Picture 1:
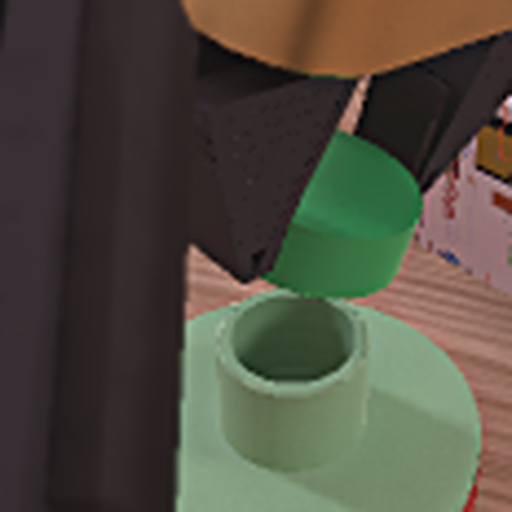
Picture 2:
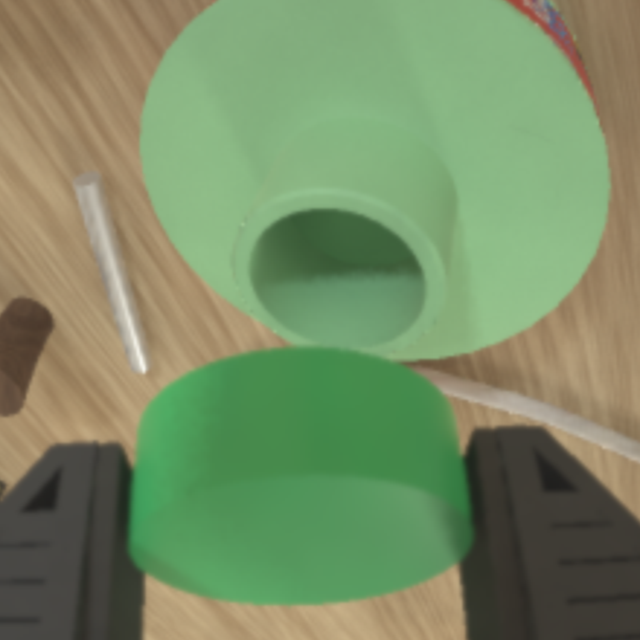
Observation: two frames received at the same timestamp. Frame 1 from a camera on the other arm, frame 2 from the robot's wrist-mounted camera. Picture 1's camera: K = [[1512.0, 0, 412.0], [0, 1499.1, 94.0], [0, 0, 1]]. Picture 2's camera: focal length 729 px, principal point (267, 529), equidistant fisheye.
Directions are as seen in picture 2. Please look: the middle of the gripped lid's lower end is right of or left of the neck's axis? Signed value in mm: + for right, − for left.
1.1

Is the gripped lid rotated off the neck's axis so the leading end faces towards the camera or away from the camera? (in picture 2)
Towards

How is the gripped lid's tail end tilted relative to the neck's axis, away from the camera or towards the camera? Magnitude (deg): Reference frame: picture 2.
5° away

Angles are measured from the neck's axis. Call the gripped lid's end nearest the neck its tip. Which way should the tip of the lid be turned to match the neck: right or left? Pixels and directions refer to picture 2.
Right

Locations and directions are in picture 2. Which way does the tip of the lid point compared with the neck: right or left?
Left

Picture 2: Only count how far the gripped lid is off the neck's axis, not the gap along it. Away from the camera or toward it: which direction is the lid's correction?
Toward the camera.

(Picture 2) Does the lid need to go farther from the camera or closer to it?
Closer to the camera, by 1.7 mm.
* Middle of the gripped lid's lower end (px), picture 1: (305, 237)
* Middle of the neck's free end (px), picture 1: (293, 337)
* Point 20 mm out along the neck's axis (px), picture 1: (293, 253)
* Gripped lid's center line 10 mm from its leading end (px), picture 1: (322, 189)
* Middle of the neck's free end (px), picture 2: (336, 283)
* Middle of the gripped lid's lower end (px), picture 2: (297, 441)
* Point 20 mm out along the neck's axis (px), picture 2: (299, 398)
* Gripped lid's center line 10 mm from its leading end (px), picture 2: (300, 529)
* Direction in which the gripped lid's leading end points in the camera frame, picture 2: [-0.02, -0.92, 0.40]
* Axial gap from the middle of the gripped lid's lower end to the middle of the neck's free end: 24.3 mm
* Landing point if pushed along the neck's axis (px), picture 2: (341, 295)
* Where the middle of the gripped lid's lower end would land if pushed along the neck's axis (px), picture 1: (304, 340)

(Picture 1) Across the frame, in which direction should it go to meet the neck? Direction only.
left

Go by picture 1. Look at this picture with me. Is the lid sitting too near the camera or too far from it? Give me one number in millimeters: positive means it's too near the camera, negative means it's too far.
+0.7 mm

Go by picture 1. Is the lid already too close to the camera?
Yes
